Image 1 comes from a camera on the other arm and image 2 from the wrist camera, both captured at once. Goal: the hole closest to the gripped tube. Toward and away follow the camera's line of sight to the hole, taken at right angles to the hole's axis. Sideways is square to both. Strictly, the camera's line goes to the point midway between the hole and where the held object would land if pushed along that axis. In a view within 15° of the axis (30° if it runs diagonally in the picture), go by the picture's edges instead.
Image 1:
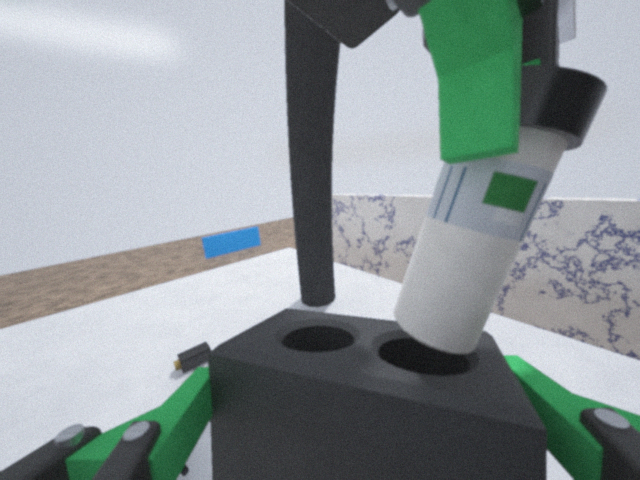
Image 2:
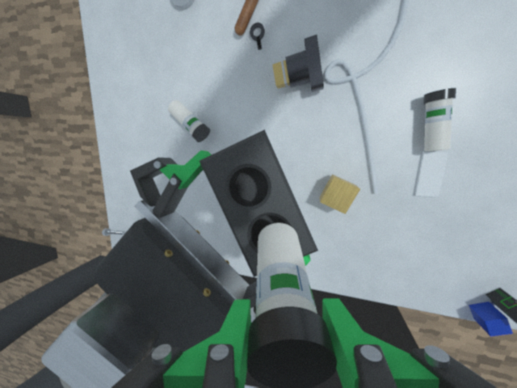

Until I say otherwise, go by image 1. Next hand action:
Tilt the gripped tube's rear end 18.2 degrees left and 6.8 degrees away from the camera, pivoting on its tip. Shift the gripped tube 2.6 mm left and 3.8 mm toward the camera. Then slide it straight in.
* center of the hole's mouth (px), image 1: (421, 348)
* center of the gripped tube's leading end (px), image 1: (430, 328)
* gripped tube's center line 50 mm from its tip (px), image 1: (500, 150)
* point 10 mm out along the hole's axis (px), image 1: (420, 312)
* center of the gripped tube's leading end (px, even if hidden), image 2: (277, 238)
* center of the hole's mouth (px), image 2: (270, 235)
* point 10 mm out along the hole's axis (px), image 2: (270, 240)
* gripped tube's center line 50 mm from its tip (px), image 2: (287, 324)
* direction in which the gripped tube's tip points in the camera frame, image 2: [0.02, -0.42, 0.91]
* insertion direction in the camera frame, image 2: [0.06, -0.09, 0.99]
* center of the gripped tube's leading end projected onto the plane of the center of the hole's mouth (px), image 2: (277, 236)
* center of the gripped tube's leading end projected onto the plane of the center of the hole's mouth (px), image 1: (431, 344)
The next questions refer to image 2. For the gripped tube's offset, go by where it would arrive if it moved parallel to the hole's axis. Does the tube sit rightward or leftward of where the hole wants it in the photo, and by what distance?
Rightward, 4.5 mm
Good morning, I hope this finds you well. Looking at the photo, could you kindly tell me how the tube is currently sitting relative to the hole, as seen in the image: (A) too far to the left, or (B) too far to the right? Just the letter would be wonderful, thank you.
B
